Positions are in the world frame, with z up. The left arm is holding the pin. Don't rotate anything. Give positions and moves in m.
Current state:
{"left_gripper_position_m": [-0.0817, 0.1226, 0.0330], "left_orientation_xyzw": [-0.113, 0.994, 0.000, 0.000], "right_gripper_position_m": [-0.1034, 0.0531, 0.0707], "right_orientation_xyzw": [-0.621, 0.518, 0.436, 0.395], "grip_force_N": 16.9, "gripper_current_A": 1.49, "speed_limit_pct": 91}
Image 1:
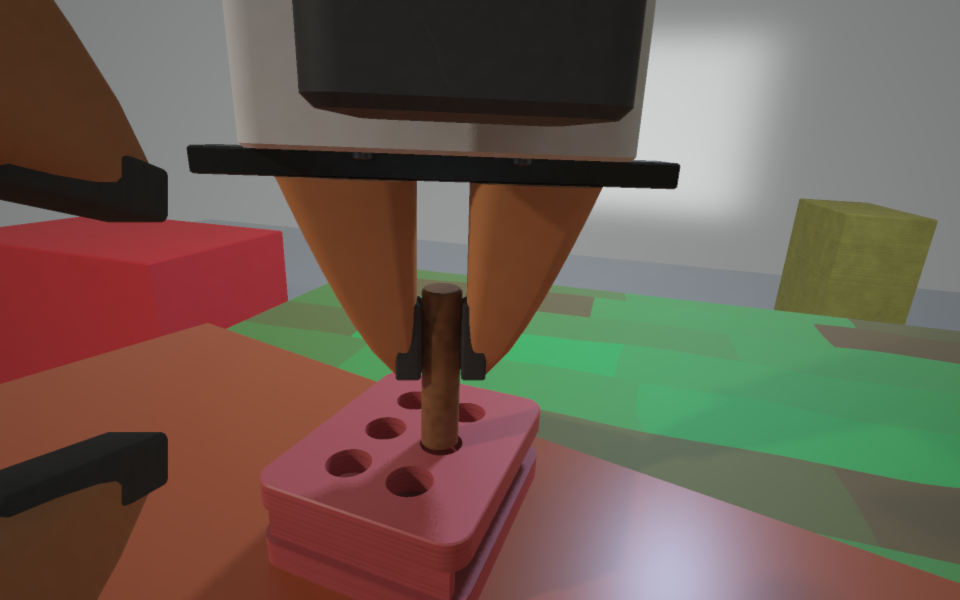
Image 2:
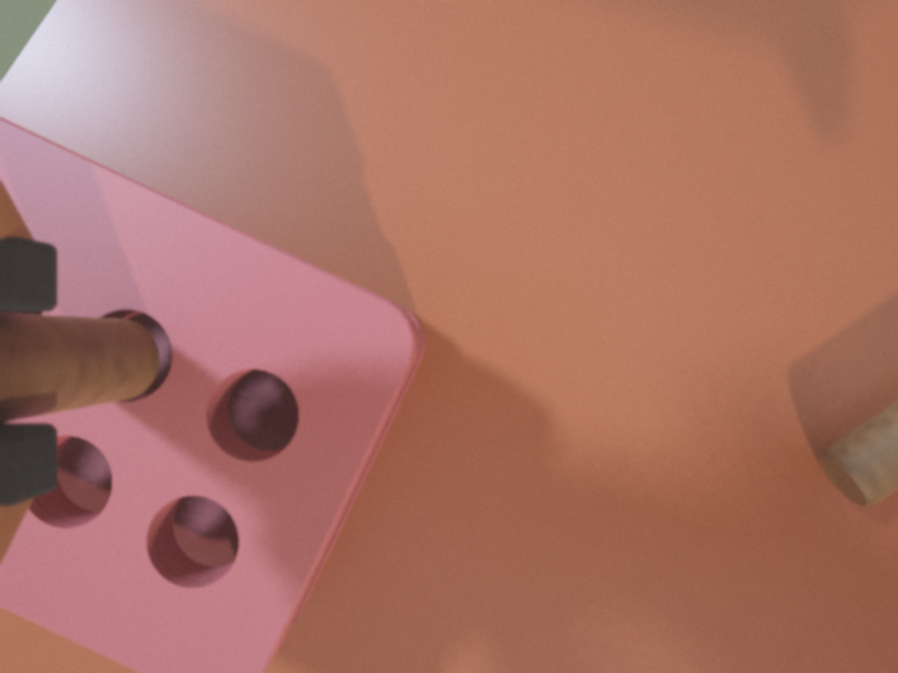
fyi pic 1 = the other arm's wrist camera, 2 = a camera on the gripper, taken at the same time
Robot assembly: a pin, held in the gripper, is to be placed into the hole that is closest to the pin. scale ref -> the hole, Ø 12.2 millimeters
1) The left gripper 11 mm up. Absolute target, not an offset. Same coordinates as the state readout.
[-0.0817, 0.1226, 0.0440]
